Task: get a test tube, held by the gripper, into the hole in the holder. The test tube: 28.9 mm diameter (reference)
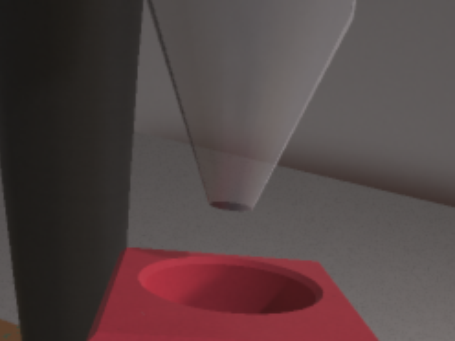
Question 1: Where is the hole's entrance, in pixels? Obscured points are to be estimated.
(231, 281)
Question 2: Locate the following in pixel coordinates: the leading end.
(230, 206)
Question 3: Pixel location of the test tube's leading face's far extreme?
(231, 202)
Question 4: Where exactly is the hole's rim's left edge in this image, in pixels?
(146, 273)
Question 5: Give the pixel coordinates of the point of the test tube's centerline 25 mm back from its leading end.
(248, 14)
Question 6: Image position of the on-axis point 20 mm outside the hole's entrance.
(242, 151)
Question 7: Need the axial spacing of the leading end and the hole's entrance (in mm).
12 mm
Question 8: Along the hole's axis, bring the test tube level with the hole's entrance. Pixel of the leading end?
(225, 277)
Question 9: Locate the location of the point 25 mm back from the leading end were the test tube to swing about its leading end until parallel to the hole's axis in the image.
(245, 14)
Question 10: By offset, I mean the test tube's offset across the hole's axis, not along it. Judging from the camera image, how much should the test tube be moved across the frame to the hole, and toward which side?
1 mm toward the right
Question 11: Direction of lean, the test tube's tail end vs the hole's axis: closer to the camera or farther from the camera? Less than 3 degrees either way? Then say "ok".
ok
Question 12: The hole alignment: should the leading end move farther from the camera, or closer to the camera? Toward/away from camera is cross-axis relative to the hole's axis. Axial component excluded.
Closer
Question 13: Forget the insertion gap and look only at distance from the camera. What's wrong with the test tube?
Too far from the camera.
